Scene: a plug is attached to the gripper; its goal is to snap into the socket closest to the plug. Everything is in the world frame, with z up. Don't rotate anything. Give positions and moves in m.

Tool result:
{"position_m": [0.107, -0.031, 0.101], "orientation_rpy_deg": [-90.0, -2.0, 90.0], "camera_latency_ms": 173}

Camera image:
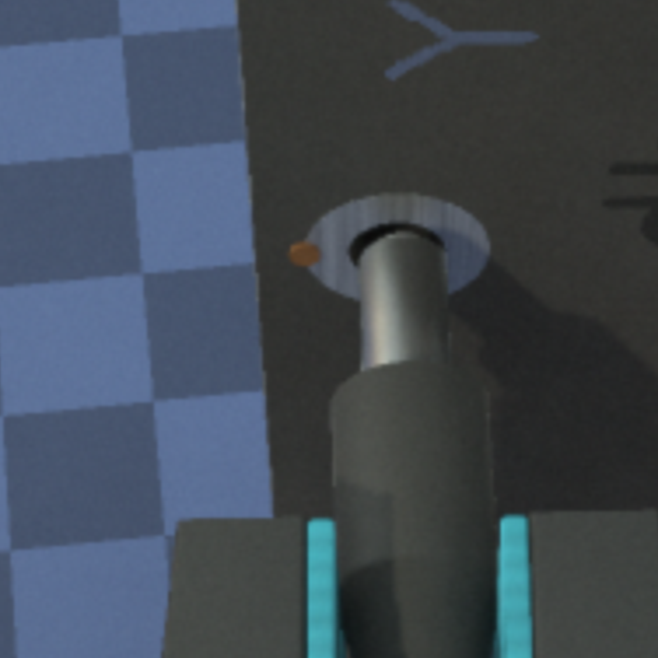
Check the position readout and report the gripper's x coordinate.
0.107

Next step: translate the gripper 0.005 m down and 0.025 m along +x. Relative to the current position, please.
[0.025, 0.000, -0.005]
